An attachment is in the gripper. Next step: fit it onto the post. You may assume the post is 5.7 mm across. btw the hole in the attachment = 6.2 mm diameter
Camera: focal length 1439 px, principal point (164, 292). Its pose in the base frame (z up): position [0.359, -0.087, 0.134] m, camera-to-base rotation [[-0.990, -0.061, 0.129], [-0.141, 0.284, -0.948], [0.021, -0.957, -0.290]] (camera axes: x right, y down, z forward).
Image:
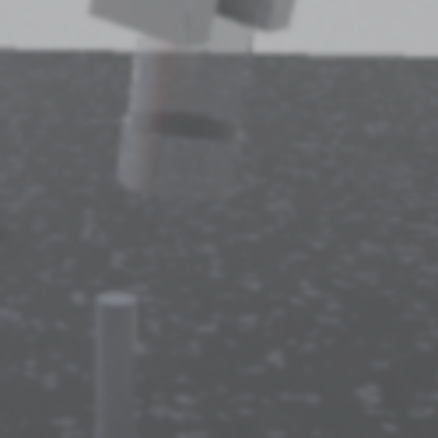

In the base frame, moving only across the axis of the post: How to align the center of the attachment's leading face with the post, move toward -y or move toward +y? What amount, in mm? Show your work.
Move to the right ≈ -8.0 mm, along [-0.99, -0.15, 0.00]
Move further from the camera ≈ 4.9 mm, along [0.15, -0.99, 0.00]
y: -8.0 × -0.15 + 4.9 × -0.99 = -3.7 mm
So: -y, 3.7 mm

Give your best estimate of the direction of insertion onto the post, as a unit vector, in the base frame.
[0.00, 0.00, -1.00]

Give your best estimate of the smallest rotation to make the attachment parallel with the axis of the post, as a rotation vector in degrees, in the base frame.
[3, 6, 0]

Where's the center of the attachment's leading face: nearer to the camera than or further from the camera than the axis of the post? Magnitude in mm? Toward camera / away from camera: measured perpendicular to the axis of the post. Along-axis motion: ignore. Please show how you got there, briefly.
Leading end at (176, 186), post at (116, 298)
Gap along the axis ≈ 17.6 mm
Pushed straight on, it lands at (173, 310)
Its miss has a component of 10.4 px nearer to the camera
Scale that way ≈ 2.12 px/mm
Offset = 10.4 / 2.12 = 4.9 mm
So: nearer, 4.9 mm

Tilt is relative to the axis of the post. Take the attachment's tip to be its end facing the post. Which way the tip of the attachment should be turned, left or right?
It should be turned to the right.

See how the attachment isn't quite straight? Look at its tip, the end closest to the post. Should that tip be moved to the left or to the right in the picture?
Right

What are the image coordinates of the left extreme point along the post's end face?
(96, 298)

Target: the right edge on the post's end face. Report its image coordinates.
(136, 299)

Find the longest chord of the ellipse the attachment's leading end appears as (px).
118 px

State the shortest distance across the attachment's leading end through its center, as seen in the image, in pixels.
34 px

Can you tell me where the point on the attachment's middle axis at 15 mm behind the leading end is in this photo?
(190, 77)

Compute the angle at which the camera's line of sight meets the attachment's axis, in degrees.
74°

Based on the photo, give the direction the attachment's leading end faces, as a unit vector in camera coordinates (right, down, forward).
[-0.12, 0.93, 0.35]
